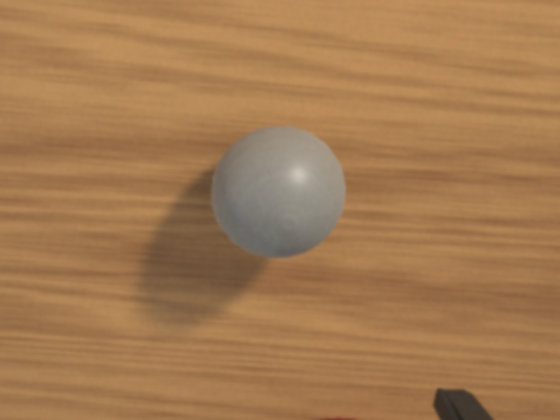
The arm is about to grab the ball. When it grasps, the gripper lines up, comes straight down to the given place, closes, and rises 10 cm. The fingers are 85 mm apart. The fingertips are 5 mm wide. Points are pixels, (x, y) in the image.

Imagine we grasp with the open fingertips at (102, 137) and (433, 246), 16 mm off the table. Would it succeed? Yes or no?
Yes
